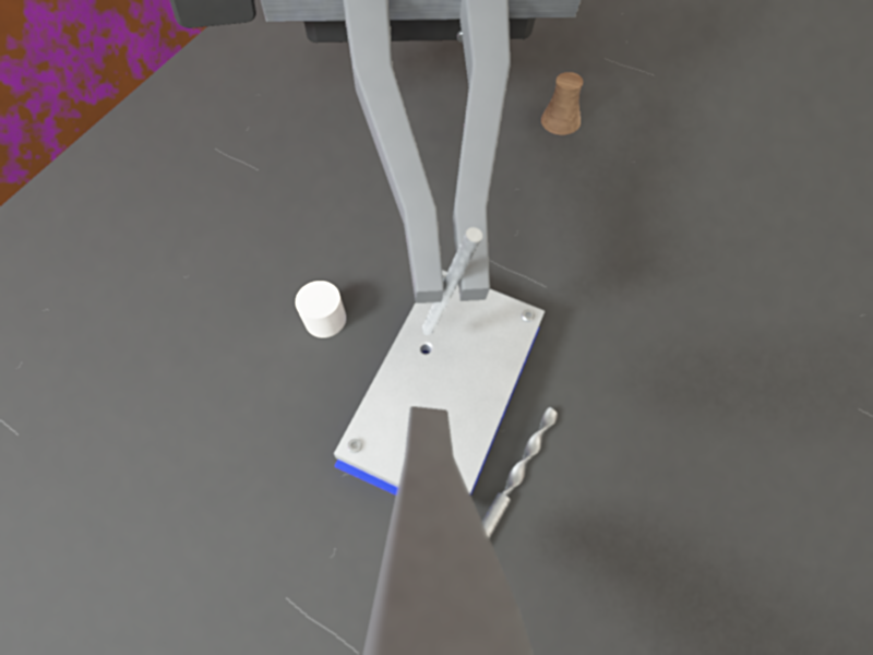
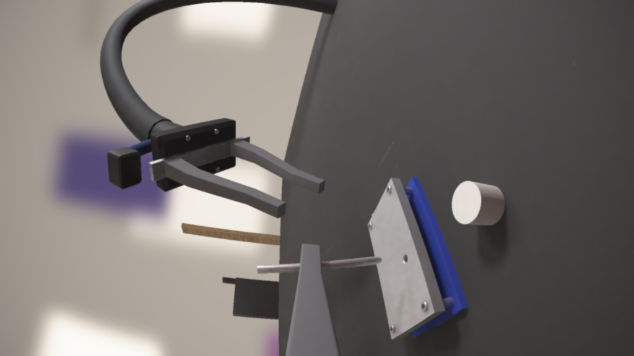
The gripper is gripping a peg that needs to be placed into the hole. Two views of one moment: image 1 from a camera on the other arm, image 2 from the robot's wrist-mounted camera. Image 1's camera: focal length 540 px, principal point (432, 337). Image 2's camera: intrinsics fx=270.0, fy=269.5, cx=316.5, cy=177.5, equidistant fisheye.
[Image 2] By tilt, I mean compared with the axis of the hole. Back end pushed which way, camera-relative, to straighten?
Toward the camera.

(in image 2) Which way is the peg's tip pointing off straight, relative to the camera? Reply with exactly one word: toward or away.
toward

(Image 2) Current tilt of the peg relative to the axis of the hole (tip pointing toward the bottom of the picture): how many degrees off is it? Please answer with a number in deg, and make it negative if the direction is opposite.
-6
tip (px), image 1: (426, 331)
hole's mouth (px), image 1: (425, 348)
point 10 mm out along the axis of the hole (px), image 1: (426, 337)
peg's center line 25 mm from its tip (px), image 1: (441, 301)
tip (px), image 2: (381, 259)
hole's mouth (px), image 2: (405, 259)
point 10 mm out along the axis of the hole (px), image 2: (389, 259)
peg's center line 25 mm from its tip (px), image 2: (334, 264)
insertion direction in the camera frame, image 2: [0.98, 0.08, 0.17]
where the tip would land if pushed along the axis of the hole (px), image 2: (405, 258)
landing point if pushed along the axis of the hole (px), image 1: (425, 348)
